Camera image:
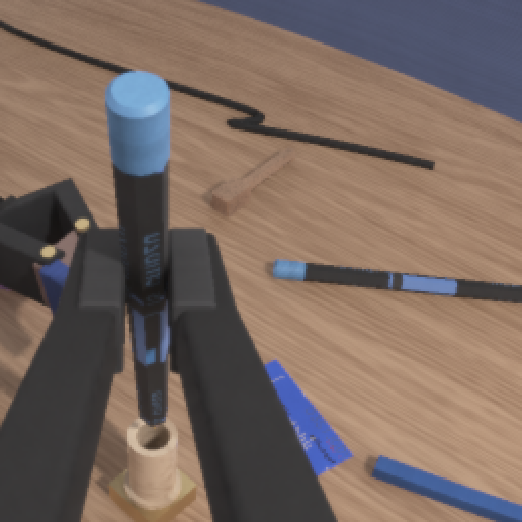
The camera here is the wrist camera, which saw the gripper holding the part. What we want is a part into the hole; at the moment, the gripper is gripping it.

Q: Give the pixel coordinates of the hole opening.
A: (152, 435)
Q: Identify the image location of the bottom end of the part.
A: (154, 427)
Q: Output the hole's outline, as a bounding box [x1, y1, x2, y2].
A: [135, 421, 169, 449]
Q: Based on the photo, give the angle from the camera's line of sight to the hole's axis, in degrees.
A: 33
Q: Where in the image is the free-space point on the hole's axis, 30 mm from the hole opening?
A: (152, 380)
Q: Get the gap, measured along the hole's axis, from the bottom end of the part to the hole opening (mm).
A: 9.7
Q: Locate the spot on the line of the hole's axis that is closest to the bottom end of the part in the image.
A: (152, 418)
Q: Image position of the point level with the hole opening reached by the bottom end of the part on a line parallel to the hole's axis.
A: (154, 443)
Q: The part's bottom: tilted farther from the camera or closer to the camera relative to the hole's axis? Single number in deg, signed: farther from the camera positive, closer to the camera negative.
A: 16
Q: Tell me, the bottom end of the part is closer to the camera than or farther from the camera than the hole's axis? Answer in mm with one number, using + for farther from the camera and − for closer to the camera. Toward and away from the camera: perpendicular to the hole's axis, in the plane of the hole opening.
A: -3.3
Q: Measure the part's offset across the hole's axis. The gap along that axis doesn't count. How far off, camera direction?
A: 3.3 mm too close to the camera.
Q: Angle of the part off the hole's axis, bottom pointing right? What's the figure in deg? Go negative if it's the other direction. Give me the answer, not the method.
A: 1
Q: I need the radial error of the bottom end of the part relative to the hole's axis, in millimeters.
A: 3.4
